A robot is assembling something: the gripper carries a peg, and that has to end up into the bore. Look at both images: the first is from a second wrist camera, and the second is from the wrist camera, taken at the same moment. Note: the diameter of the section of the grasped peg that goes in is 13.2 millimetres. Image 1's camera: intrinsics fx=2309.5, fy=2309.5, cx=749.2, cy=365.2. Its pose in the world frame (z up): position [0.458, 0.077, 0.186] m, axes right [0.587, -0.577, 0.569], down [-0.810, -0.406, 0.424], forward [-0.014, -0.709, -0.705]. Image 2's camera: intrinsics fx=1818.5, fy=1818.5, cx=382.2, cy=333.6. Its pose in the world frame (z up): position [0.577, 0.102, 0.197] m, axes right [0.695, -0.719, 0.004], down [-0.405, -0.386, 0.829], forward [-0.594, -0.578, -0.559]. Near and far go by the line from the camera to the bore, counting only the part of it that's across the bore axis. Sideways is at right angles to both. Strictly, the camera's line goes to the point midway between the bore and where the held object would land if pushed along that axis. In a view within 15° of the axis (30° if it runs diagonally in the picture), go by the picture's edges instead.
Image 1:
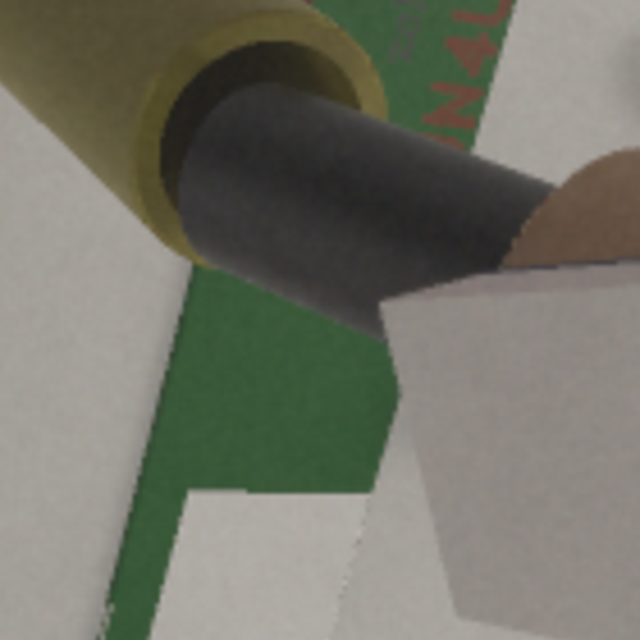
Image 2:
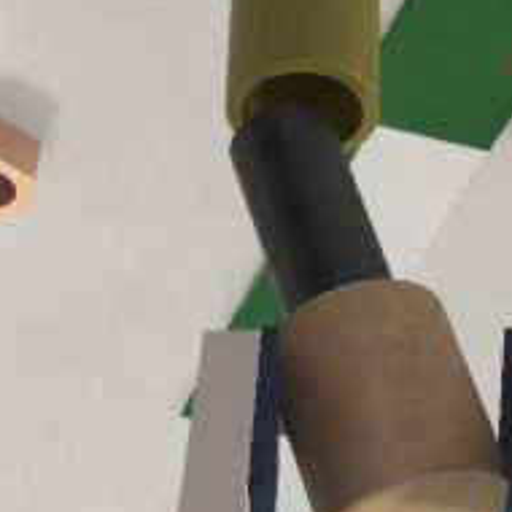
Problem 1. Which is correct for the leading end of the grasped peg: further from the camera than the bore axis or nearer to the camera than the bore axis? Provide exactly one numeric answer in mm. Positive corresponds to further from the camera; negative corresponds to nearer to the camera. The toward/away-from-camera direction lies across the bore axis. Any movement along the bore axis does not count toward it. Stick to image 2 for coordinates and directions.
0.3

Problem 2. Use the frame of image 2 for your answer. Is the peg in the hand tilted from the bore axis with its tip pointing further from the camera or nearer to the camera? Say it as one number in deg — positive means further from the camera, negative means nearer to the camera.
1

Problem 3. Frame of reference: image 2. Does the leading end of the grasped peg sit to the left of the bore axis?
Yes

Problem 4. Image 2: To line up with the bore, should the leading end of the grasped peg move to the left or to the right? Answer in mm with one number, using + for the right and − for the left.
2.7

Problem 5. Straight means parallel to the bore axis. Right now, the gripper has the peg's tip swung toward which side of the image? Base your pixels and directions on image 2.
Left

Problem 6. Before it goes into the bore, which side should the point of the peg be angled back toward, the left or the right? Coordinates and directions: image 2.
It should be angled back toward the right.
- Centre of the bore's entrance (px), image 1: [263, 144]
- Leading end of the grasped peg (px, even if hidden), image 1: [248, 174]
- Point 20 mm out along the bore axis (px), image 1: [398, 259]
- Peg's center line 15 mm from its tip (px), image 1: [406, 239]
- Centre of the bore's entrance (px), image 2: [302, 113]
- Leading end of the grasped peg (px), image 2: [279, 136]
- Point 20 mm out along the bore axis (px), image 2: [299, 244]
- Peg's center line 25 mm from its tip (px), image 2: [338, 295]
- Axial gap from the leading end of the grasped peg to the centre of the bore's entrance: 3.4 mm
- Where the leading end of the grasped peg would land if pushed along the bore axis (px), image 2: [280, 114]
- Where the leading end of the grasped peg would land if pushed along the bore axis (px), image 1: [227, 155]
